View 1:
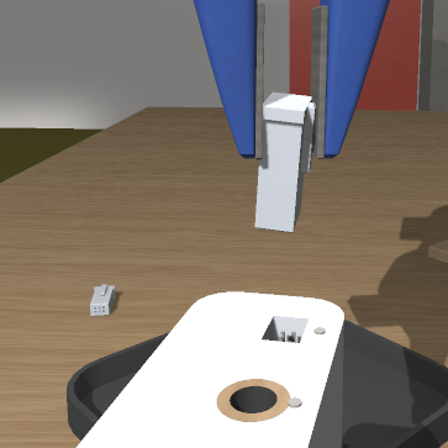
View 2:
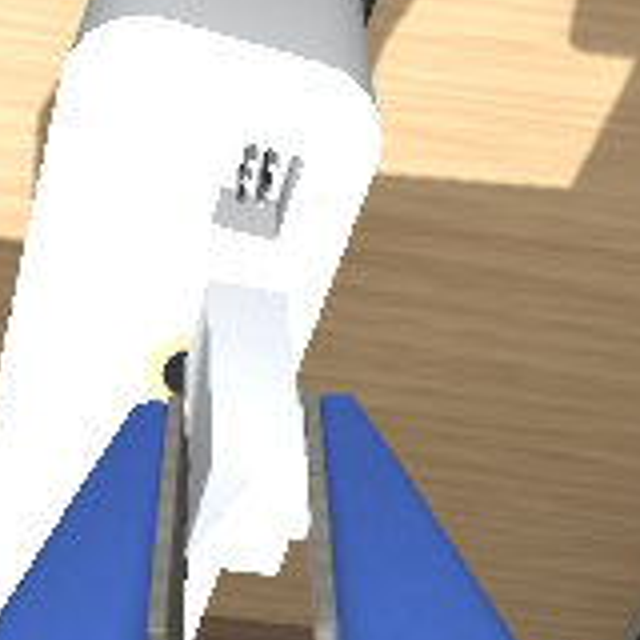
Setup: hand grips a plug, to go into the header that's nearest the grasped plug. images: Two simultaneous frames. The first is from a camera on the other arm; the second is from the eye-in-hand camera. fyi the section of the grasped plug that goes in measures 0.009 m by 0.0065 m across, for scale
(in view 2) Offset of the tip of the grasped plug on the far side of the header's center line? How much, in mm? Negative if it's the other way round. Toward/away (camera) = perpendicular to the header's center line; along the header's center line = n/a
1

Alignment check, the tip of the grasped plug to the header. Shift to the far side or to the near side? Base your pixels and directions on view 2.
Near side

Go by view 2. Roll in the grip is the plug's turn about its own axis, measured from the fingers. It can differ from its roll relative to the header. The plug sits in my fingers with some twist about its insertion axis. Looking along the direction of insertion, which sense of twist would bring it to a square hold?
Counterclockwise

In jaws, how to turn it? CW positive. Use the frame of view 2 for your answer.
-16°

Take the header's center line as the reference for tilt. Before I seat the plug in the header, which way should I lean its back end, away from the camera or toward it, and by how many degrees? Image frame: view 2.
Toward the camera, by 6 degrees.

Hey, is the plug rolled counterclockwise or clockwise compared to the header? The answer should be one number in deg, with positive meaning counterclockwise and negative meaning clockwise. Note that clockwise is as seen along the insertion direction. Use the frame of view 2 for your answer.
3

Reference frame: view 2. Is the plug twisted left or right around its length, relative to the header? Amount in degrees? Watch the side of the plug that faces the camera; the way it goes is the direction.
3° left

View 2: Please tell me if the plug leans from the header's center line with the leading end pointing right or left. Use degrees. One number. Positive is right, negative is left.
-4

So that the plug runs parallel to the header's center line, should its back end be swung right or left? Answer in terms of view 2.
Left

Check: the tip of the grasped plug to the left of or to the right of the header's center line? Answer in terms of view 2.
Left

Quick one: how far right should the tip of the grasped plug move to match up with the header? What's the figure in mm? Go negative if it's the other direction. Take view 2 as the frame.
1
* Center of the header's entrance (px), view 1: [285, 328]
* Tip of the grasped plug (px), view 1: [278, 220]
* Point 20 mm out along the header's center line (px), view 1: [286, 223]
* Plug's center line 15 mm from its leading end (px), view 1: [284, 138]
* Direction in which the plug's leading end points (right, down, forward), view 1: [-0.09, 0.95, 0.29]
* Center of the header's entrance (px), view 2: [256, 192]
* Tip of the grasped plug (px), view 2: [234, 325]
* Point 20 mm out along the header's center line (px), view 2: [252, 305]
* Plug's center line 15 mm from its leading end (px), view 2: [242, 456]
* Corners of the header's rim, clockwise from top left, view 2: [235, 138], [306, 158], [276, 242], [208, 224]
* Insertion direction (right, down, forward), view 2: [0.03, -0.60, 0.80]
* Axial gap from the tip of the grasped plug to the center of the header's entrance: 21 mm
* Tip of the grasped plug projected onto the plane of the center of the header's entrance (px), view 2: [241, 204]
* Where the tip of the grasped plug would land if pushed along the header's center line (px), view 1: [278, 332]
